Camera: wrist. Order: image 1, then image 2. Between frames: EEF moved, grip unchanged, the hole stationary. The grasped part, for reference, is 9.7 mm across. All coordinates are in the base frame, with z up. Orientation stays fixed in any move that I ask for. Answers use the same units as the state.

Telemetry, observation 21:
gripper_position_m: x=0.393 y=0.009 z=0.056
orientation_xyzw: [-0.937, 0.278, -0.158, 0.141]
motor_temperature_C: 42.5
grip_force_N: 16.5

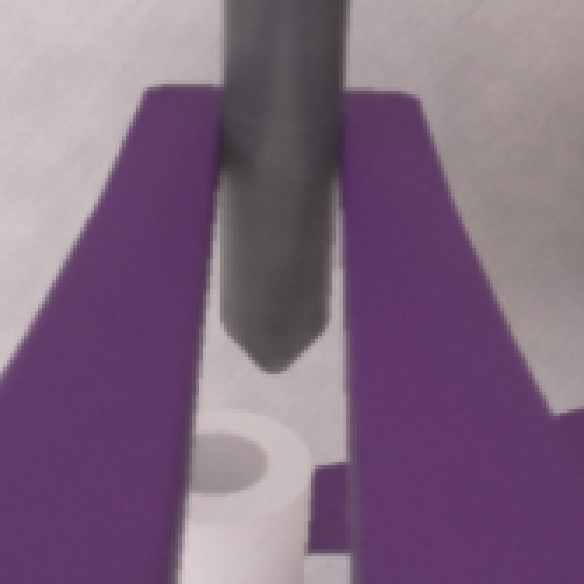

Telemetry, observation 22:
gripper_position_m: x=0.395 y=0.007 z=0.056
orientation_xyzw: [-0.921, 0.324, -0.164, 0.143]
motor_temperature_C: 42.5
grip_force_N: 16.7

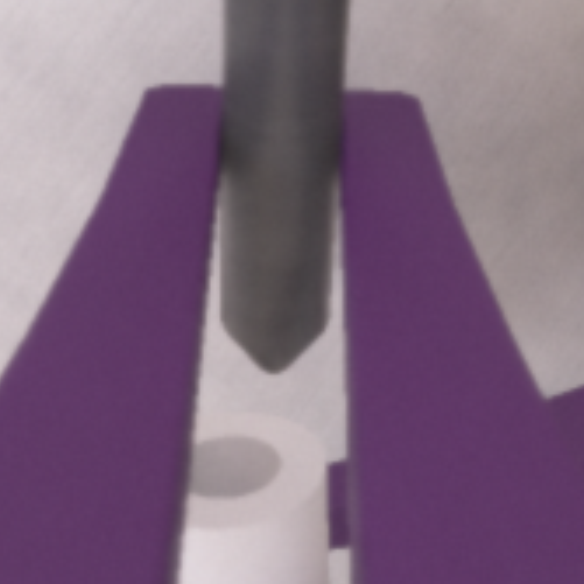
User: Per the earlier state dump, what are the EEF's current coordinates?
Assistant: x=0.395 y=0.007 z=0.056

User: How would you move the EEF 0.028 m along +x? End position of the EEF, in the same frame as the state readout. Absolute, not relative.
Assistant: x=0.423 y=0.007 z=0.056

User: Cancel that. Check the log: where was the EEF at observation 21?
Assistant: x=0.393 y=0.009 z=0.056
